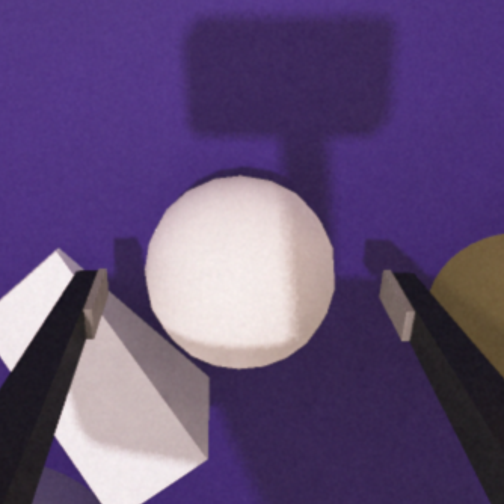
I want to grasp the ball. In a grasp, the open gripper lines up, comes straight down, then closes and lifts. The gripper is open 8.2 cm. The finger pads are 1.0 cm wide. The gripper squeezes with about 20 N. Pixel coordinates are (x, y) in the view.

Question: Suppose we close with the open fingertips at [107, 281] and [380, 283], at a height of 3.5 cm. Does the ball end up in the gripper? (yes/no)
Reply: yes
